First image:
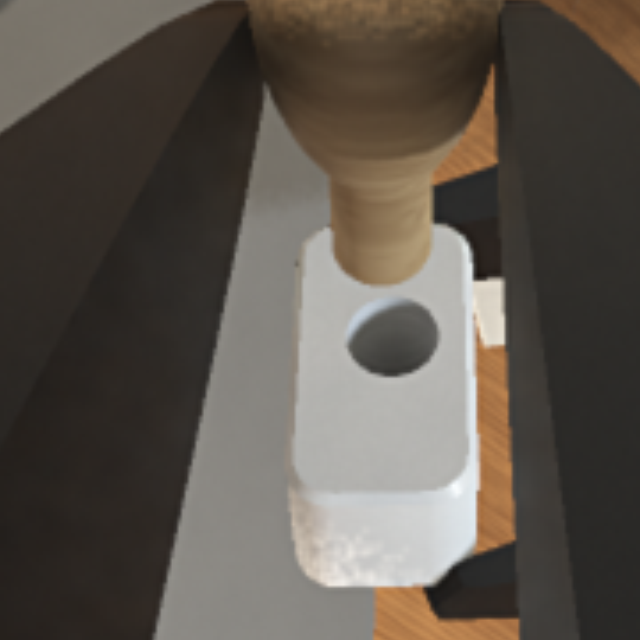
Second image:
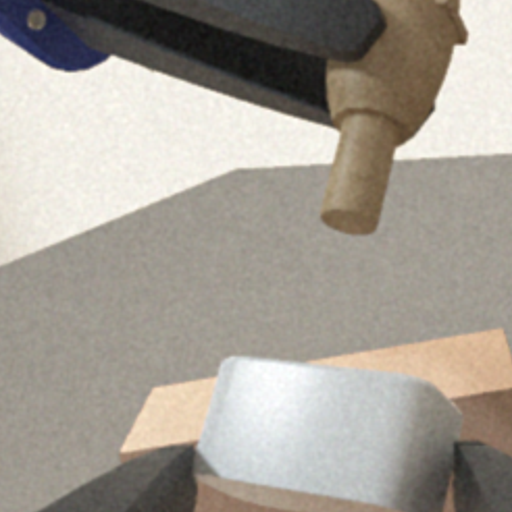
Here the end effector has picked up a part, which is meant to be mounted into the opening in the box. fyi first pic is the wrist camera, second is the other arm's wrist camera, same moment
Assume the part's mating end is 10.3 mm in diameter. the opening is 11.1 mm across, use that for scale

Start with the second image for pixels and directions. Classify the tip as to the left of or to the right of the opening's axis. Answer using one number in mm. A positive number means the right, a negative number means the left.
-7.1

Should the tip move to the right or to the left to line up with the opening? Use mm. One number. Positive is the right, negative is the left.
7.1

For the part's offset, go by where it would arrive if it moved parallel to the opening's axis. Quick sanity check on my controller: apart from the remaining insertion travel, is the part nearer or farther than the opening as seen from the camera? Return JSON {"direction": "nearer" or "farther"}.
{"direction": "farther"}

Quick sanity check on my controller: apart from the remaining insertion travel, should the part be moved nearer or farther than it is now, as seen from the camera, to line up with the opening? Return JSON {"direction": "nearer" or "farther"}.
{"direction": "nearer"}
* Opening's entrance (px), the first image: (392, 336)
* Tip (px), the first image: (382, 246)
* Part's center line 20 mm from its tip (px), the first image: (379, 124)
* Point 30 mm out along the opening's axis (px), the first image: (386, 178)
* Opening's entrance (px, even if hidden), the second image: (350, 384)
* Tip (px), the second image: (348, 222)
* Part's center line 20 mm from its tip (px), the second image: (372, 122)
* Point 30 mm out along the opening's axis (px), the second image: (392, 218)
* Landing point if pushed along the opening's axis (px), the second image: (306, 379)
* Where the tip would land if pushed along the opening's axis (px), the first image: (389, 397)

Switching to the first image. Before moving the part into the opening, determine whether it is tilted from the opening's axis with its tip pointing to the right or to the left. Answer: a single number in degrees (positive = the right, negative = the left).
-1
